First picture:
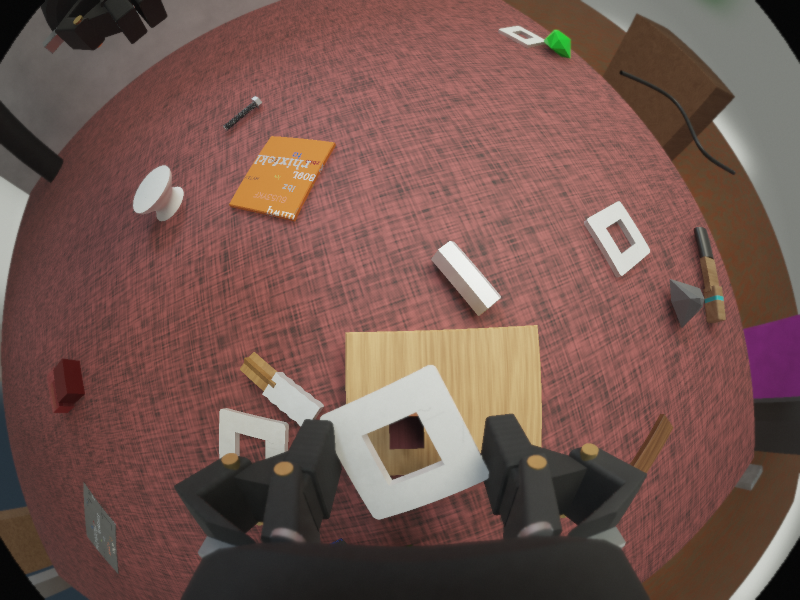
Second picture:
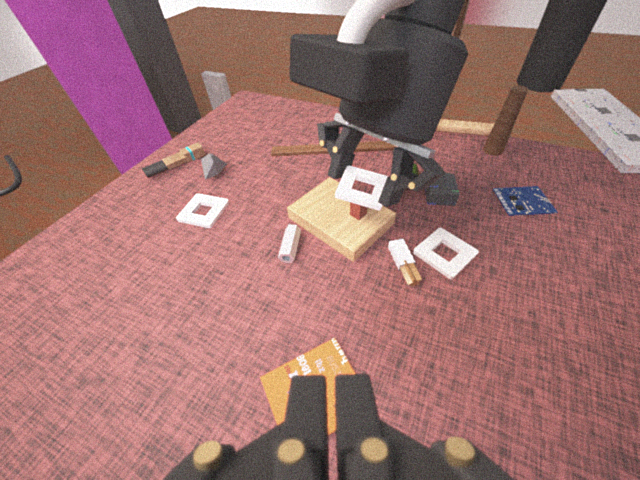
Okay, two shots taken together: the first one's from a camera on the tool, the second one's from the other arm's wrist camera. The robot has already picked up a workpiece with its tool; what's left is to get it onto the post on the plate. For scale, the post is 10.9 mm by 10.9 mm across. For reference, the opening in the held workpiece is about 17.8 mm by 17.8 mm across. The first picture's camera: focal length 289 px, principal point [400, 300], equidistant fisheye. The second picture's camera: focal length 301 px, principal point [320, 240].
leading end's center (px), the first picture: [404, 446]
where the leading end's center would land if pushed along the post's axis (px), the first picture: [404, 442]
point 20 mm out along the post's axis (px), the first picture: [406, 450]
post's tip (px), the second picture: [359, 194]
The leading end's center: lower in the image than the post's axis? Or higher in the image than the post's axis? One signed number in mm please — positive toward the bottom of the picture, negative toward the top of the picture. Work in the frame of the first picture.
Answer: 3.2
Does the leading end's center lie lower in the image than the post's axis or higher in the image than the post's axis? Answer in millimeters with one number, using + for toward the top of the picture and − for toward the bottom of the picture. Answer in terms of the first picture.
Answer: -3.2
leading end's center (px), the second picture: [362, 189]
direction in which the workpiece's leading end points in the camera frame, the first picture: [0.16, 0.17, 0.97]
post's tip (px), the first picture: [406, 432]
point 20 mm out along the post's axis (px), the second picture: [360, 175]
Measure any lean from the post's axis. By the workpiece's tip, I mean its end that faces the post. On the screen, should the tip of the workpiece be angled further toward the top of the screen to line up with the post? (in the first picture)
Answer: No
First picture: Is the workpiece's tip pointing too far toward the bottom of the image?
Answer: No
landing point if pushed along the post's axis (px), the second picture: [362, 193]
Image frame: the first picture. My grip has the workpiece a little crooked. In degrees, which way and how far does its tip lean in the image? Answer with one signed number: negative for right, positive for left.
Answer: -8°
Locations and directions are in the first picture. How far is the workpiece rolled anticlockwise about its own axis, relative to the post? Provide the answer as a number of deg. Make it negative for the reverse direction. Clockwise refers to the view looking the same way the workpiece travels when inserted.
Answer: 25
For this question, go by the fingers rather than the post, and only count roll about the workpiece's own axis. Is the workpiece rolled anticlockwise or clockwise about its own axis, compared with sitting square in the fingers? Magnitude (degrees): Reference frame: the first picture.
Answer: anticlockwise, 25 deg
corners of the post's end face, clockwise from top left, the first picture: [388, 416], [423, 415], [424, 448], [389, 449]
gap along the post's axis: 4.4 mm
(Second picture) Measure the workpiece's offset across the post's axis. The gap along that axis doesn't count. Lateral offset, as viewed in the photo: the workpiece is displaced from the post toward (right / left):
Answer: Right
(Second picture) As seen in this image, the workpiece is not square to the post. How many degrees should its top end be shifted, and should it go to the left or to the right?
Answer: 8 degrees, to the left
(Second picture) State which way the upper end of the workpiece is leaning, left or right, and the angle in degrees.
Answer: Right, 8 degrees
